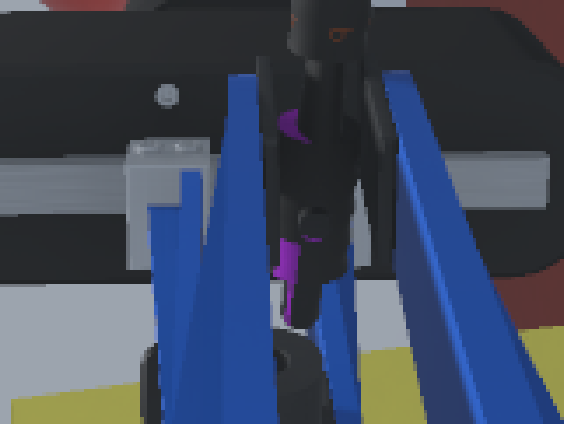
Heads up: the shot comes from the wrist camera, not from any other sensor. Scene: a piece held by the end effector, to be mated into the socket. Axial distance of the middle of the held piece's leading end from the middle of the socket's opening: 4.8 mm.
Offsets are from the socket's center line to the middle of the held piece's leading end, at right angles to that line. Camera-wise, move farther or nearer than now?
Nearer
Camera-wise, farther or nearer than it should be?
Farther
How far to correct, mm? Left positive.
4.2 mm
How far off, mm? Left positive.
-4.2 mm
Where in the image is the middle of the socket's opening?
[266, 360]
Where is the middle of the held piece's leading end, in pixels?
[299, 321]
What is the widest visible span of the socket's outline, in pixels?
44 px
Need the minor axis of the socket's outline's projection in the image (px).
27 px
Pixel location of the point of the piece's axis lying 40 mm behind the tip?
[328, 34]
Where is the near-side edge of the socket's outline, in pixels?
[265, 374]
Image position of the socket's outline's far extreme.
[266, 347]
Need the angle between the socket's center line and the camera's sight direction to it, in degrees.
54°
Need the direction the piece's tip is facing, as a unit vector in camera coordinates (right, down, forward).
[-0.07, 0.90, 0.43]
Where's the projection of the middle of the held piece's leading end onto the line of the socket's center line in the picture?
[266, 329]
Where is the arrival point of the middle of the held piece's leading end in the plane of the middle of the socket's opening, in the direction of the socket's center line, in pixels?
[298, 351]
